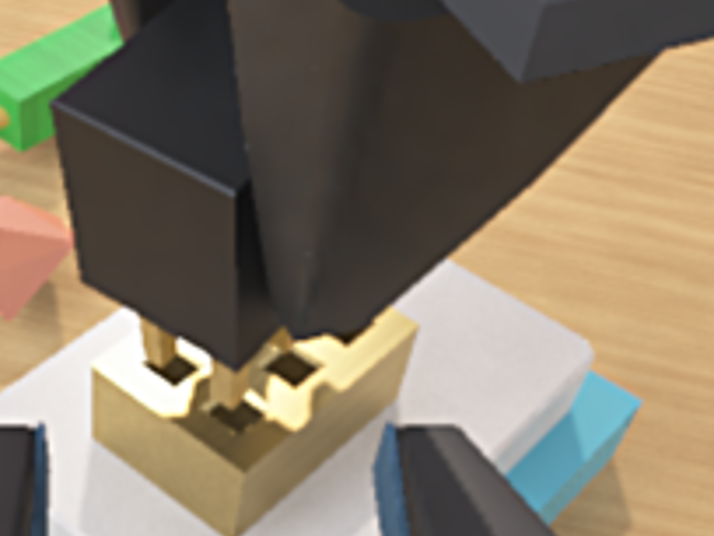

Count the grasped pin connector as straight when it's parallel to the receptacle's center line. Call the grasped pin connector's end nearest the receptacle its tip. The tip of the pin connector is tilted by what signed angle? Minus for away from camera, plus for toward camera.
-6°
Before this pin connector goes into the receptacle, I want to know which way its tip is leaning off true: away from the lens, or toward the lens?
Away from the lens
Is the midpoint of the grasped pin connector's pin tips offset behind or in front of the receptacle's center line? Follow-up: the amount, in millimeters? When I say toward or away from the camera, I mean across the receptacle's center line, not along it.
3.7 mm in front
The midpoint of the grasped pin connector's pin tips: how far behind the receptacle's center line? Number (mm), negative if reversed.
-3.7
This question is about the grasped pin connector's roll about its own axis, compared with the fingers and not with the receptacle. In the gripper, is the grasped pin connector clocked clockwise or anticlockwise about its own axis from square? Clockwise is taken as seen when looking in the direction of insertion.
anticlockwise
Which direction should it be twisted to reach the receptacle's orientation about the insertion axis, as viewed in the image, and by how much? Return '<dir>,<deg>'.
clockwise,3
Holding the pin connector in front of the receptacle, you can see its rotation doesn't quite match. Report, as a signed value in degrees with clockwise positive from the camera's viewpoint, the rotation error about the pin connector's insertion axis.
-3 degrees
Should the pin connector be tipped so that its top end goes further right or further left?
right
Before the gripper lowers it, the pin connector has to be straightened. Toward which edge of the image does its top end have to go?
Right
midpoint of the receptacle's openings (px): (259, 343)
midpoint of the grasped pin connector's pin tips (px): (248, 319)
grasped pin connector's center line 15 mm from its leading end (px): (248, 239)
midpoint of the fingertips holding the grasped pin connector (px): (246, 206)
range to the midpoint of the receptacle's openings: 17.6 cm
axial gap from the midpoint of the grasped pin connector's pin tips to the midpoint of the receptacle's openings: 7.7 mm
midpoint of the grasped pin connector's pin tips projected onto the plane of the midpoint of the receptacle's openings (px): (242, 359)
